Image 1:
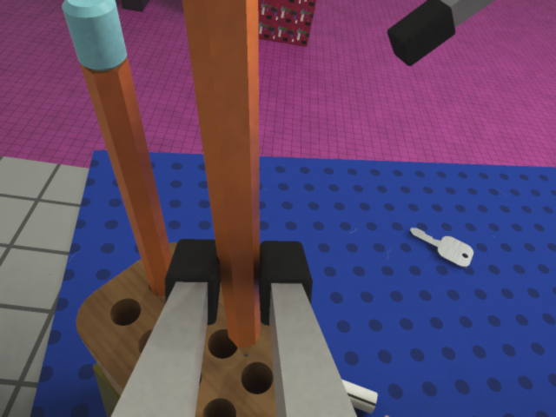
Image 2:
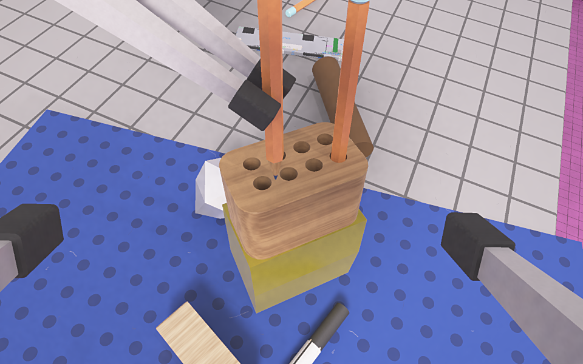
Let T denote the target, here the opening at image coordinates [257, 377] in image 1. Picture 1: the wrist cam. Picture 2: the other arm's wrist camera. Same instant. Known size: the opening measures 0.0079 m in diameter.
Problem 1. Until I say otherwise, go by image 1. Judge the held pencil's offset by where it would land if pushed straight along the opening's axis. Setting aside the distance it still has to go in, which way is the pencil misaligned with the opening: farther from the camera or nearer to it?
Farther
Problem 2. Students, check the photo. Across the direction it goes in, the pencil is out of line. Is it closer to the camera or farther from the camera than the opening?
Farther
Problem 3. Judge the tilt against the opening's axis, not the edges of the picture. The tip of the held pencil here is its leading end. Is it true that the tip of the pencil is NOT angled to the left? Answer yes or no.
yes
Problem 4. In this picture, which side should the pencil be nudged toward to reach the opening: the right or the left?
It should be nudged toward the right.
